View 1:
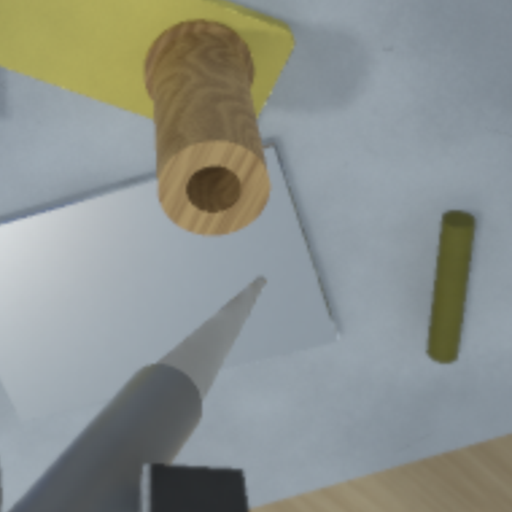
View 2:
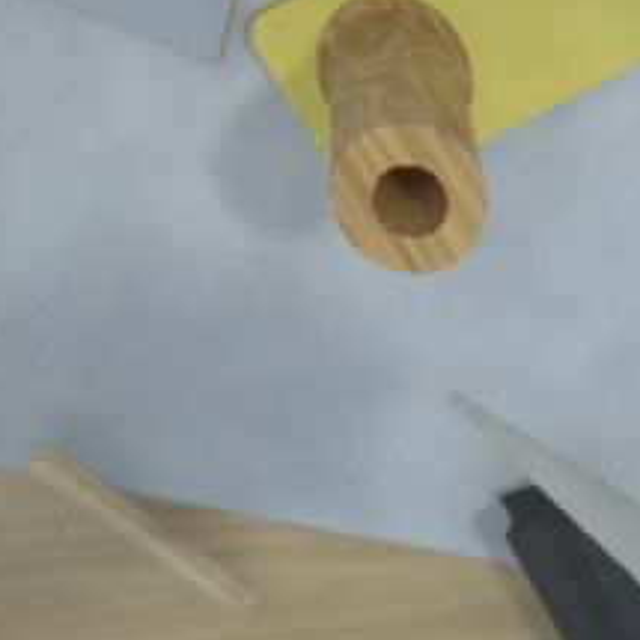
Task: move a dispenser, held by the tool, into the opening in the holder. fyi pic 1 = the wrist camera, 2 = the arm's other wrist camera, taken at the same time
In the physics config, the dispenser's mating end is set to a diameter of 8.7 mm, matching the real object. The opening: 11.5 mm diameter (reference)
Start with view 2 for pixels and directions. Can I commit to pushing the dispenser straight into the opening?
Not yet. Swing the dispenser's tail end 27° left and 3° away from the camera, pivoting on its tip. Move the dispenser 2.6 mm left and 9.2 mm toward the camera. Then push it straight in.

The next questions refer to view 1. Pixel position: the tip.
(261, 280)

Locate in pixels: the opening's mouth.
(213, 189)

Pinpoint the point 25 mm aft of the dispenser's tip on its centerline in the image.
(222, 329)

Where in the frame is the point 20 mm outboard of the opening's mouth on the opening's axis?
(220, 245)

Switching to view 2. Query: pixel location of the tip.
(454, 397)

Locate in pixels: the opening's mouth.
(410, 202)

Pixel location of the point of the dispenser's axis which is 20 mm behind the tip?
(534, 459)

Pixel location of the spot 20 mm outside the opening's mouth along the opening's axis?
(417, 260)

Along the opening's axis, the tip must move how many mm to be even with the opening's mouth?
42.4 mm

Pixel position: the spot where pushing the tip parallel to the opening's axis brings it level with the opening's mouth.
(435, 258)

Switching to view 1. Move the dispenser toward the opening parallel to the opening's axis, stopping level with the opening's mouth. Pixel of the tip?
(239, 155)

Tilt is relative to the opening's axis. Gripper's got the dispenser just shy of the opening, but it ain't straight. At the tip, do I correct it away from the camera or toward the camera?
Toward

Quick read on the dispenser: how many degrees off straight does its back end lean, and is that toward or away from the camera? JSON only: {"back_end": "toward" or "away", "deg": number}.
{"back_end": "toward", "deg": 21}
